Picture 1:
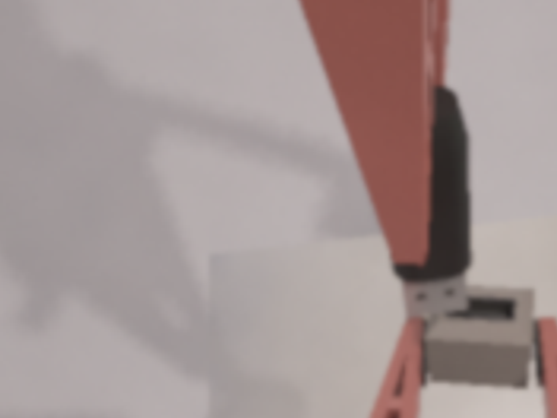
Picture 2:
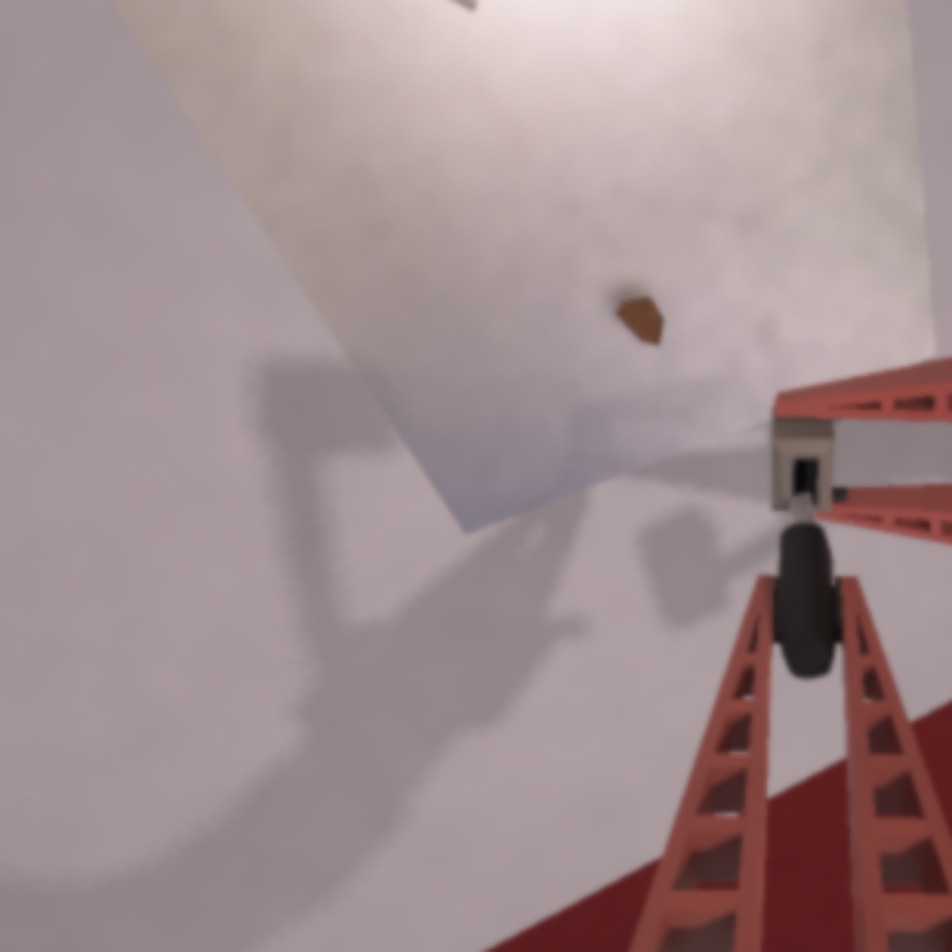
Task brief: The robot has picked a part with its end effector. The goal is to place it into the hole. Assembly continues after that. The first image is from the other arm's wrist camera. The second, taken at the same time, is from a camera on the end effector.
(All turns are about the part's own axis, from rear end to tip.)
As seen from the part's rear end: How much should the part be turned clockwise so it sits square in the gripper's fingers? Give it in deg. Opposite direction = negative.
15
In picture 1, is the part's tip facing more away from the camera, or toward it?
Away
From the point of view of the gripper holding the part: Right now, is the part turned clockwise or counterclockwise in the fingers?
Counterclockwise
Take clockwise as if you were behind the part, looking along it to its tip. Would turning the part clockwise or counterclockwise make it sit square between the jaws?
Clockwise
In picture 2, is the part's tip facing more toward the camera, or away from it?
Away
